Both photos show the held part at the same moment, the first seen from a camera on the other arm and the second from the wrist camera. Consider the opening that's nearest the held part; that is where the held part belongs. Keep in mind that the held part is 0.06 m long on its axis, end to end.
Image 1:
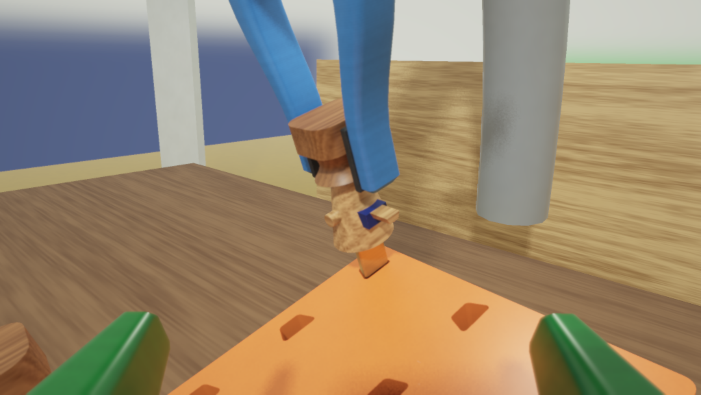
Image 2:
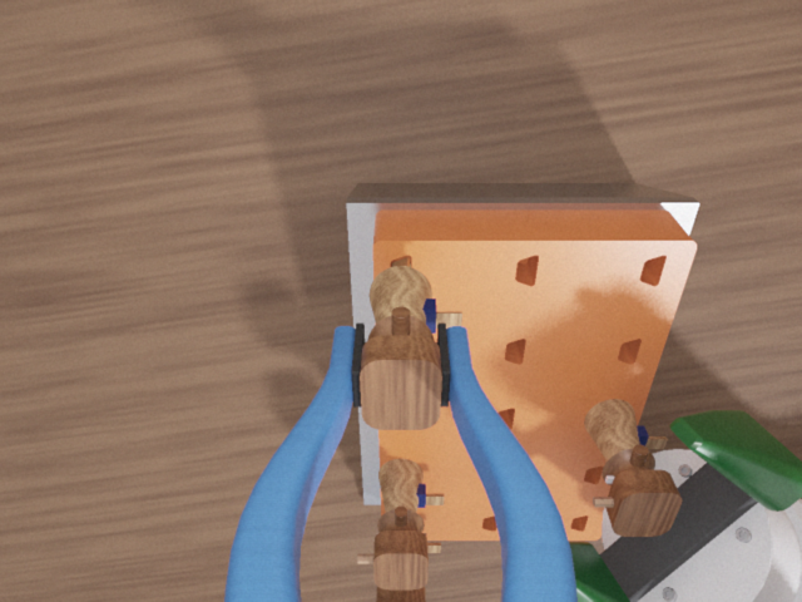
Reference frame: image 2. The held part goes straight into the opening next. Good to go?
Yes. It's lined up and straight, so guide it straight in.
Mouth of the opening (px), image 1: (372,267)
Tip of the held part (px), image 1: (372,266)
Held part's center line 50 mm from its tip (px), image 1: (339,143)
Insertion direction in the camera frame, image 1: [0.23, 0.86, 0.46]
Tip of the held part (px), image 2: (401,271)
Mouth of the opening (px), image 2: (400,271)
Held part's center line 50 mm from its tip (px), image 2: (401,369)
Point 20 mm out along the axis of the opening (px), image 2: (400,305)
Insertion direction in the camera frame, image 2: [0.00, -0.58, 0.82]
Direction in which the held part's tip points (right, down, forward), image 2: [0.00, -0.58, 0.82]
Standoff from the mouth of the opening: 0.1 mm
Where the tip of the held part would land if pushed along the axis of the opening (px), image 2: (401,271)
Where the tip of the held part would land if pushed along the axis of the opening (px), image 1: (372,267)
